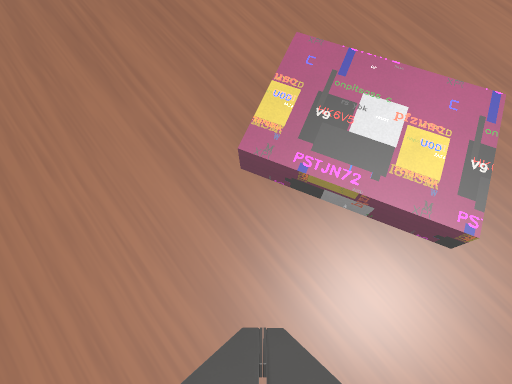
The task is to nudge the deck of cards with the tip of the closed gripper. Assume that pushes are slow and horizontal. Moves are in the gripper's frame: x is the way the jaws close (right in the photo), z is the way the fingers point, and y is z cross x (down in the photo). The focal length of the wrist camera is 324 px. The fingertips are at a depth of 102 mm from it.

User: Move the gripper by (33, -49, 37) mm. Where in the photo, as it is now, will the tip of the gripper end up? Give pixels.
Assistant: (351, 159)

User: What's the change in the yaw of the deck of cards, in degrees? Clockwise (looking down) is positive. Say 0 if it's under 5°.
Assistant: 0
